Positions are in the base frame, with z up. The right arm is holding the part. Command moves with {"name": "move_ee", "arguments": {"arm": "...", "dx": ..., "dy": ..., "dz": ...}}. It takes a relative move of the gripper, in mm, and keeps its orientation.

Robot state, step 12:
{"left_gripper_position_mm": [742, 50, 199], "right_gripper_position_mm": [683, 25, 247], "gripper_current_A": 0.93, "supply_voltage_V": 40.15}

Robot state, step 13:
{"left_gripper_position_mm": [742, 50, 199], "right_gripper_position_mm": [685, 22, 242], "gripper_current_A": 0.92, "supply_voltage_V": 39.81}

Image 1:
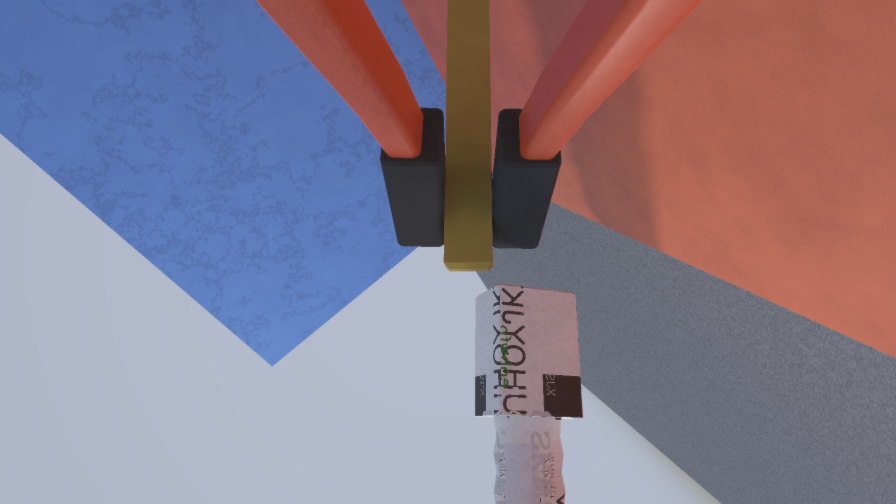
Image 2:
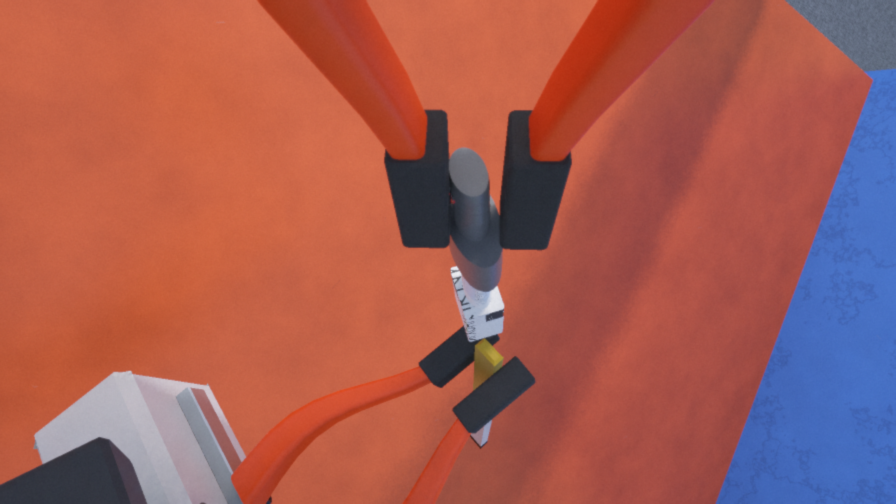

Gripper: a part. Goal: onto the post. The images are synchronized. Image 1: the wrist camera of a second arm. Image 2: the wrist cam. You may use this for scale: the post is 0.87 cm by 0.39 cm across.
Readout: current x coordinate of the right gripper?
685

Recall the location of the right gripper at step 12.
[683, 25, 247]

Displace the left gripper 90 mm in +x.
{"name": "move_ee", "arguments": {"arm": "left", "dx": 90, "dy": 0, "dz": 0}}
